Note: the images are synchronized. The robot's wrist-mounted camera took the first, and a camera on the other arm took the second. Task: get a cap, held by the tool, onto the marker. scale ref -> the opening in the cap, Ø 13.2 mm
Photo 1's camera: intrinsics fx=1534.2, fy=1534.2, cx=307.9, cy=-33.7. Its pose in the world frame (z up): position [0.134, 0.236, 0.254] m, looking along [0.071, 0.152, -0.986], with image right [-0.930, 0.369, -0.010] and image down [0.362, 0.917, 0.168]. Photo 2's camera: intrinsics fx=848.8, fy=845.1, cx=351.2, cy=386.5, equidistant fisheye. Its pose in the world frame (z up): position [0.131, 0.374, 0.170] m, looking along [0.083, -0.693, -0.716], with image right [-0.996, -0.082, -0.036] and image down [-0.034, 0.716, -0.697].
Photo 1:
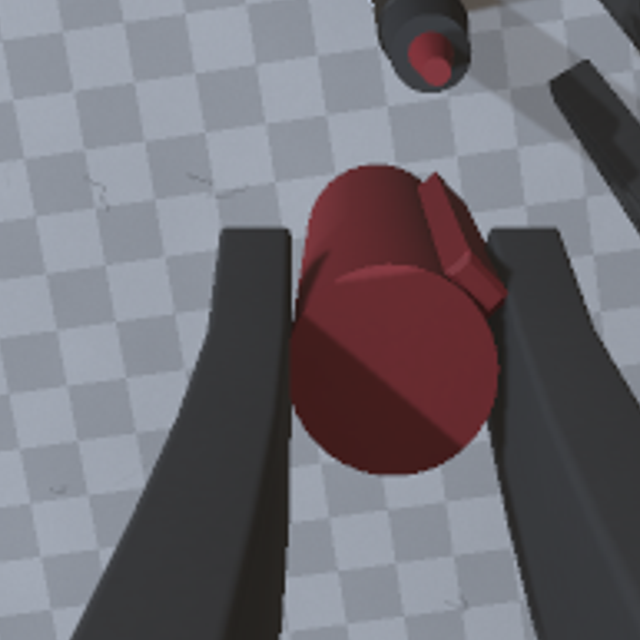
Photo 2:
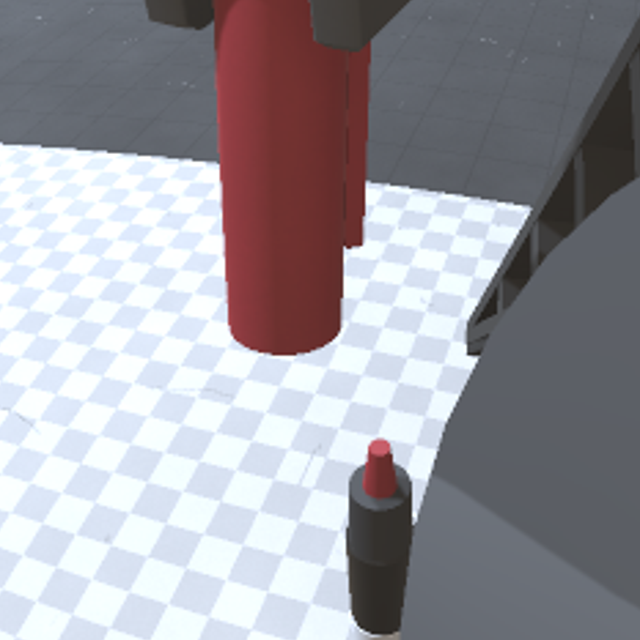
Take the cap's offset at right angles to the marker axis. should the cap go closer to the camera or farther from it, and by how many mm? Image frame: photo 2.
farther from the camera, 4.6 mm
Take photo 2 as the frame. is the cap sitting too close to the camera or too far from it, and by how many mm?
too close to the camera, 4.6 mm
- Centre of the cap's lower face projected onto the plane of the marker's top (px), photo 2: (303, 474)
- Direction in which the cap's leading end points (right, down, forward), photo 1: [0.03, 0.00, 1.00]
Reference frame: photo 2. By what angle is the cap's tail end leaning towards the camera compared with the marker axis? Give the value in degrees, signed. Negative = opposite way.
-9
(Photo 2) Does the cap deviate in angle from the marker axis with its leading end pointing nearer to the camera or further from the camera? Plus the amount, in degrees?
Nearer, 9°
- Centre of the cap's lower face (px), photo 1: (377, 233)
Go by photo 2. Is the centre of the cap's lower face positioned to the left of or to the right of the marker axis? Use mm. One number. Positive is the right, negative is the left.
-12.6
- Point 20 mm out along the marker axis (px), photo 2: (377, 360)
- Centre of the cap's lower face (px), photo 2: (285, 325)
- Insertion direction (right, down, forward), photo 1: [0.01, -0.17, 0.99]
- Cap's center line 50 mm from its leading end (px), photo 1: (389, 346)
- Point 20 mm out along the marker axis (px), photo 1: (449, 112)
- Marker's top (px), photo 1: (436, 71)
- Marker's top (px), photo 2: (379, 447)
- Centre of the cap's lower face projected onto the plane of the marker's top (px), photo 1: (368, 149)
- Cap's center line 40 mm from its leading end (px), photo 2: (281, 29)
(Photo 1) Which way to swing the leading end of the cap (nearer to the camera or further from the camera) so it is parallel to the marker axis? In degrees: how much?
Nearer, 10°
